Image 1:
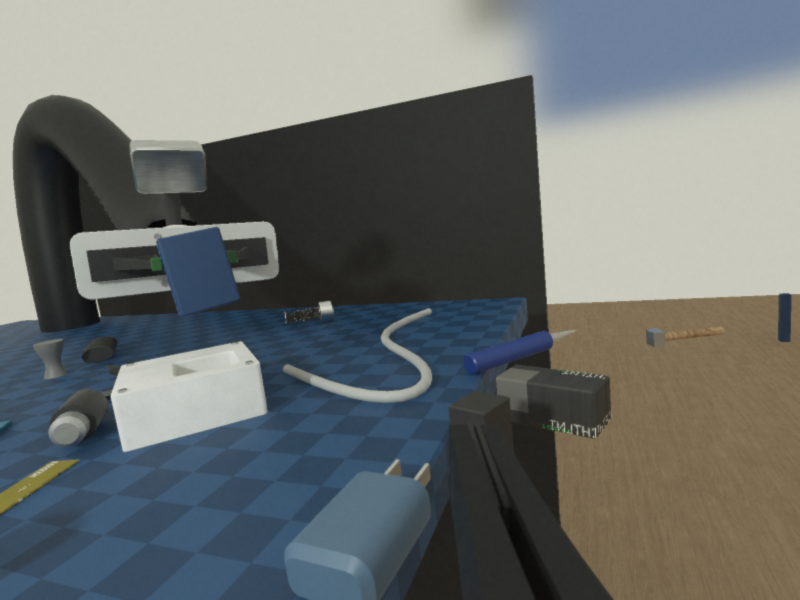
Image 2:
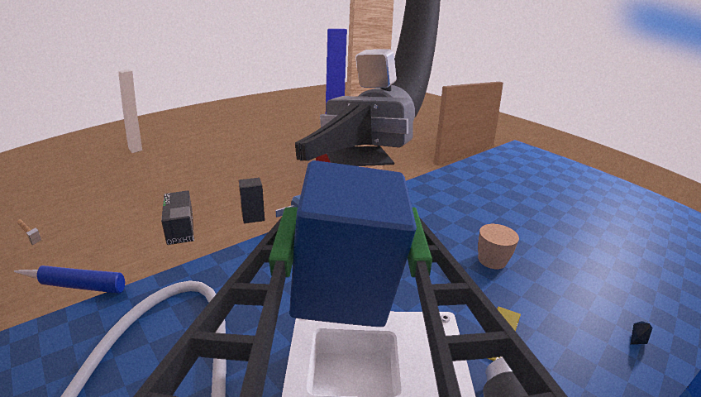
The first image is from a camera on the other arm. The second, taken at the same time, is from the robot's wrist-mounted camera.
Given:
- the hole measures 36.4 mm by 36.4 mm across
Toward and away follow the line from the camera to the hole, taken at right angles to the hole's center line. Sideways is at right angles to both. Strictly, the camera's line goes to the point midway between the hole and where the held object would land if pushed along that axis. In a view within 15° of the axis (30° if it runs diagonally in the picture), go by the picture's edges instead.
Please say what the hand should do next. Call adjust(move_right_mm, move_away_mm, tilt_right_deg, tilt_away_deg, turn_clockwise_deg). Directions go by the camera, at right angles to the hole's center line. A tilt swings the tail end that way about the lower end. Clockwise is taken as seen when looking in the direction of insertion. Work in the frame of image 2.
adjust(7.7, -6.4, -6, 5, 1)
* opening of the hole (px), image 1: [205, 362]
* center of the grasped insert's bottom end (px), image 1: [209, 308]
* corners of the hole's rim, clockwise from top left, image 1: [173, 363], [231, 350], [239, 362], [174, 376]
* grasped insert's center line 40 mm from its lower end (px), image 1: [189, 244]
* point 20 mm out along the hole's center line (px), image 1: [199, 332]
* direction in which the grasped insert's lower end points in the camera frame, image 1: [0.25, 0.96, 0.13]
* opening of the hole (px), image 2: [354, 361]
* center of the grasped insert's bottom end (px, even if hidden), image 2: [339, 290]
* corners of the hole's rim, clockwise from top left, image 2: [315, 329], [394, 332], [399, 396], [308, 392]
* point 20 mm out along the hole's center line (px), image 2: [356, 329]
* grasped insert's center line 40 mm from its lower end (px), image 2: [354, 204]
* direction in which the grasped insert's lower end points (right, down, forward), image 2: [-0.15, 0.84, 0.52]
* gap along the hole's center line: 35 mm
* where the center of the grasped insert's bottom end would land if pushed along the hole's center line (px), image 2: [337, 349]
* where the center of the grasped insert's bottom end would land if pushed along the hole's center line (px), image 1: [219, 362]
